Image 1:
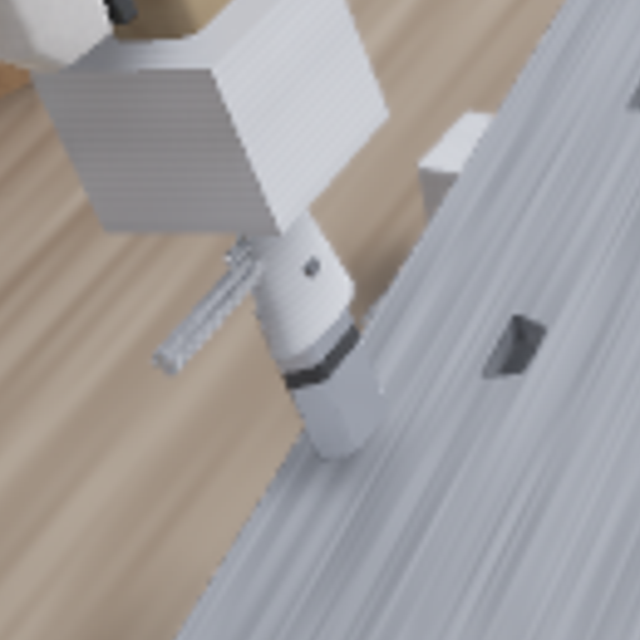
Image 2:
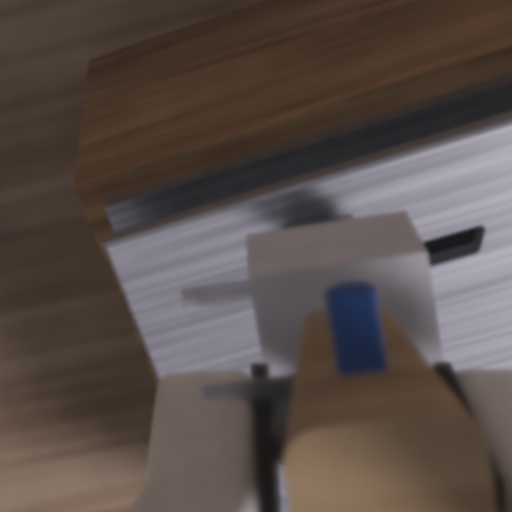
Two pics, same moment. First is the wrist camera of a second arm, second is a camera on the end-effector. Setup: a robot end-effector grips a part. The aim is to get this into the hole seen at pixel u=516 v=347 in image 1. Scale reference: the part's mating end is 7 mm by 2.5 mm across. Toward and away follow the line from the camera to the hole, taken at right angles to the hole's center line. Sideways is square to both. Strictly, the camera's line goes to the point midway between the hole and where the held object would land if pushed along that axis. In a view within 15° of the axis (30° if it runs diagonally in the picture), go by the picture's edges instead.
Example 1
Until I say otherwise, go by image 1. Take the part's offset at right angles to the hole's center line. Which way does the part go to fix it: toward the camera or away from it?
Away from the camera, 7.9 mm.
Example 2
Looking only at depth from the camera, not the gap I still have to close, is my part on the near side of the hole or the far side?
It's on the near side.
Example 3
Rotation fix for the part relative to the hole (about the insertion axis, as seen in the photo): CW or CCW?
CCW
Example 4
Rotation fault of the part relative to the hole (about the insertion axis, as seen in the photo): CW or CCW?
CW
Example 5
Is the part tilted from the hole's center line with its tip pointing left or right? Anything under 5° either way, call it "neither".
right
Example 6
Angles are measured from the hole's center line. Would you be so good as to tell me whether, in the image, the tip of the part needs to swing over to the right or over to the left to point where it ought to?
It needs to swing 10.0° over to the left.
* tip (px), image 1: (359, 430)
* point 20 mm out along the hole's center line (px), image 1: (477, 98)
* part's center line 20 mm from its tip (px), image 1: (249, 175)
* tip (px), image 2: (319, 229)
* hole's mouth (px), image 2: (450, 247)
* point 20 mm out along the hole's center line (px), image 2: (502, 354)
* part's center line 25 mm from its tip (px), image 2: (341, 316)
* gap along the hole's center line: 1.1 mm
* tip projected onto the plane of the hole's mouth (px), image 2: (317, 224)
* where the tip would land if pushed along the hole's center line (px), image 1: (361, 442)
